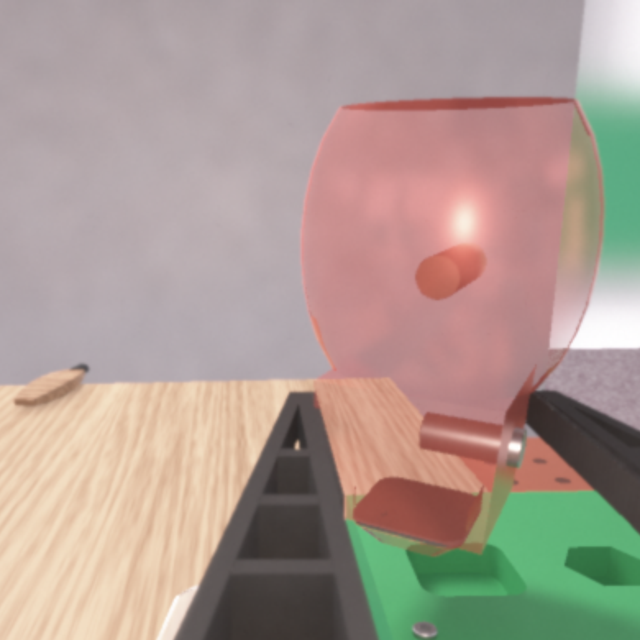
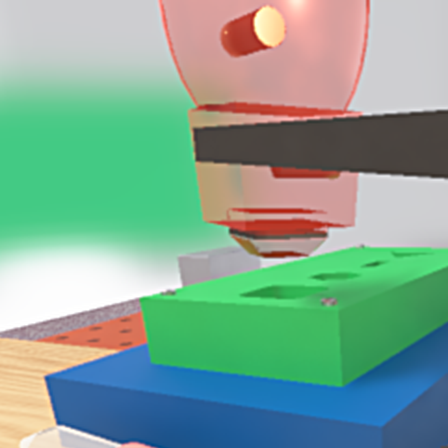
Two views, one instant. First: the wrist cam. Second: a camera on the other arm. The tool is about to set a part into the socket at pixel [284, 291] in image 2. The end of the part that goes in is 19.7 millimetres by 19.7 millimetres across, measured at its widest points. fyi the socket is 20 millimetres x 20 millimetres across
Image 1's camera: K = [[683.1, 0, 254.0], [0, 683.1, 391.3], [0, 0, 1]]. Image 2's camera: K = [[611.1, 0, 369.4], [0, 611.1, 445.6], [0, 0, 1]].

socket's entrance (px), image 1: [463, 567]
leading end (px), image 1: [415, 533]
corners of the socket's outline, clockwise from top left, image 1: [401, 543], [496, 542], [533, 594], [424, 596]
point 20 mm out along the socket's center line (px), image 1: [470, 473]
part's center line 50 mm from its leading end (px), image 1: [438, 258]
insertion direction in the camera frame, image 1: [0.01, 0.96, 0.27]
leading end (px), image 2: [278, 254]
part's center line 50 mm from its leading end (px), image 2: [269, 9]
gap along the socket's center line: 11.2 mm
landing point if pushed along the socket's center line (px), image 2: [283, 300]
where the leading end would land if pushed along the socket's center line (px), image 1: [413, 587]
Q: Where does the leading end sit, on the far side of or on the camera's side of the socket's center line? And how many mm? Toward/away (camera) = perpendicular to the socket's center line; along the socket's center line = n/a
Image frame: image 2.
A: camera's side, 13.5 mm
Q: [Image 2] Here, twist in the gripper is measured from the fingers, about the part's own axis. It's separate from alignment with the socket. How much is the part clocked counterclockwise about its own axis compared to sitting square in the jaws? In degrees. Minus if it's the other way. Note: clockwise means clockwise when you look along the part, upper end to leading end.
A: -30
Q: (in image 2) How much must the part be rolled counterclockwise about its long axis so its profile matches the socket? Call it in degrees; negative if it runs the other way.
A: 30
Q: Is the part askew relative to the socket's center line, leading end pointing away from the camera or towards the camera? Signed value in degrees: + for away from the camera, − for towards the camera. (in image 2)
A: 1
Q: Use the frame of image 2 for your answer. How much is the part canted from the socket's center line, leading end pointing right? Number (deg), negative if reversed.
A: -3
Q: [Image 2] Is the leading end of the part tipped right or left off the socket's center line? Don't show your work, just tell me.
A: left
